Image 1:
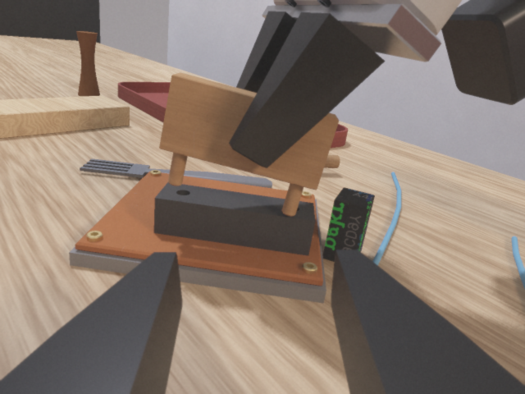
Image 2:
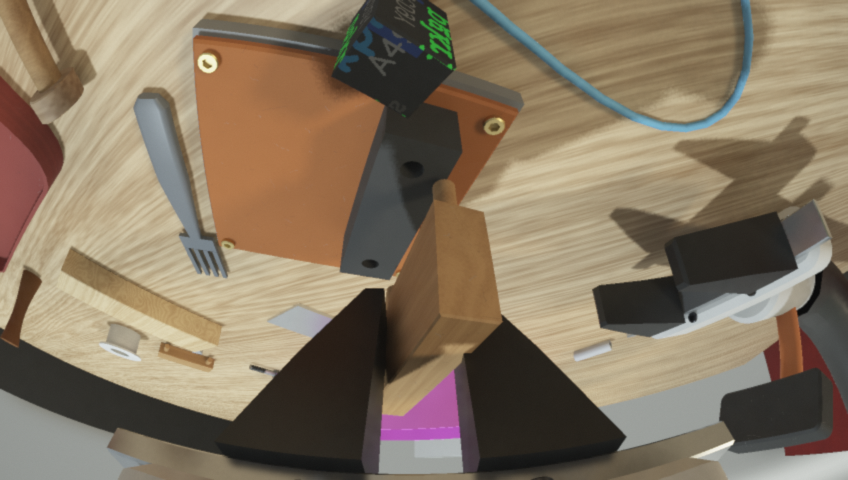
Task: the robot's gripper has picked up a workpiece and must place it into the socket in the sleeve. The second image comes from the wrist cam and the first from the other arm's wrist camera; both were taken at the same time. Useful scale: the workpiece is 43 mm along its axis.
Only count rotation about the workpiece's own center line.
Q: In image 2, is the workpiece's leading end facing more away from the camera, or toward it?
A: Away
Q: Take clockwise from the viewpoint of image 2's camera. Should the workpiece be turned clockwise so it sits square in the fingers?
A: No
